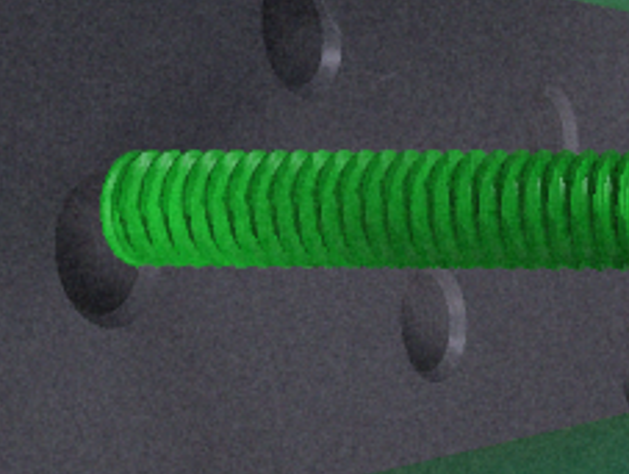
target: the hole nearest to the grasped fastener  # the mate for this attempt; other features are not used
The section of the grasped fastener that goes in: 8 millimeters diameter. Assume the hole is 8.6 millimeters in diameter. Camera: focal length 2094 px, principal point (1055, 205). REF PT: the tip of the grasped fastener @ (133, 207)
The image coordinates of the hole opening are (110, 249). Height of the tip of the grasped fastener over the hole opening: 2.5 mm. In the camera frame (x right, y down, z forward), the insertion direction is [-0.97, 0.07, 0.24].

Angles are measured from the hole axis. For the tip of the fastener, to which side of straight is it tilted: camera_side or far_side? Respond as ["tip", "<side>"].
["tip", "camera_side"]

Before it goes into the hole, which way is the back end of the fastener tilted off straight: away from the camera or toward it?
The back end is tilted 4° away from the camera.

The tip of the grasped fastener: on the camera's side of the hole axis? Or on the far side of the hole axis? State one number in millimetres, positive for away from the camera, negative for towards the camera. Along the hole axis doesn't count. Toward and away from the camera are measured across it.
-0.6

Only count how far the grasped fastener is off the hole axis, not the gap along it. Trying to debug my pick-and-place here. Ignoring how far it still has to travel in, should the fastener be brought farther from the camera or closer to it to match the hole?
Farther

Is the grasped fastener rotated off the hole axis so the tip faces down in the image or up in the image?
Up

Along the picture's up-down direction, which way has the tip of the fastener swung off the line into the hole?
Upward

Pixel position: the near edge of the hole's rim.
(65, 253)

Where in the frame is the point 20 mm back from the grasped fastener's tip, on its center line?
(410, 209)

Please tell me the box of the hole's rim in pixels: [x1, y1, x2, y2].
[65, 186, 152, 313]

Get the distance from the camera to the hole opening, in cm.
15.5 cm

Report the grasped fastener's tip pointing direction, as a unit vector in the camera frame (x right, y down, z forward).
[-0.98, 0.00, 0.18]

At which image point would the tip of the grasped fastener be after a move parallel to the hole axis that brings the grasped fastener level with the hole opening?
(100, 210)

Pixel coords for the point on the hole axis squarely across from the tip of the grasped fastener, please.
(142, 247)
